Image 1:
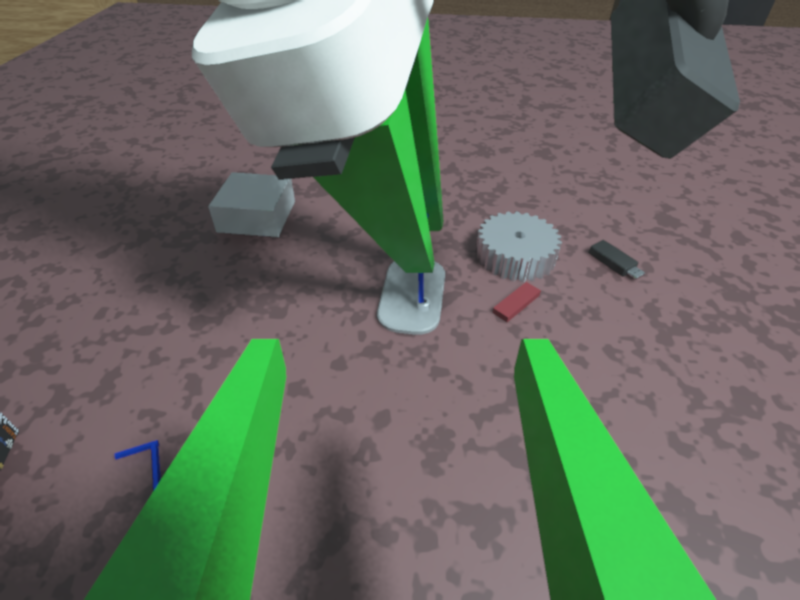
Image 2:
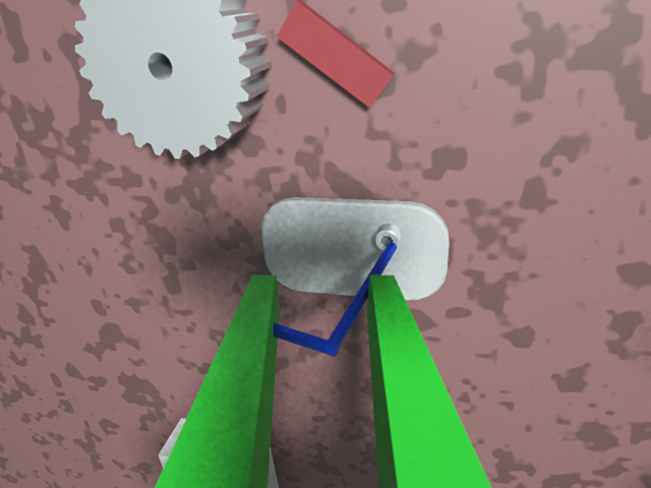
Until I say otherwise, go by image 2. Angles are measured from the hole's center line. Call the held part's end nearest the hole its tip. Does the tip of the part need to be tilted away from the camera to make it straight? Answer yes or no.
yes

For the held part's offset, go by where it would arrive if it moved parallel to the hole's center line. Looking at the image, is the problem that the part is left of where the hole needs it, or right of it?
It's right of it.

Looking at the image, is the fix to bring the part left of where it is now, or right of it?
The fix is to bring it left.

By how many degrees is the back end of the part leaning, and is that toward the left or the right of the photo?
11°, toward the left.

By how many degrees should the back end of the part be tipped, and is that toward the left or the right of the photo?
11°, toward the right.

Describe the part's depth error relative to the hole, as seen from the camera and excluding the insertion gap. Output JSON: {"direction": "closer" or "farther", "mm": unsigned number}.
{"direction": "farther", "mm": 1}

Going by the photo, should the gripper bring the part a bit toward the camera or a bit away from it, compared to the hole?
A bit toward the camera, 1 mm.

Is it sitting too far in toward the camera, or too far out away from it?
Too far out away from it
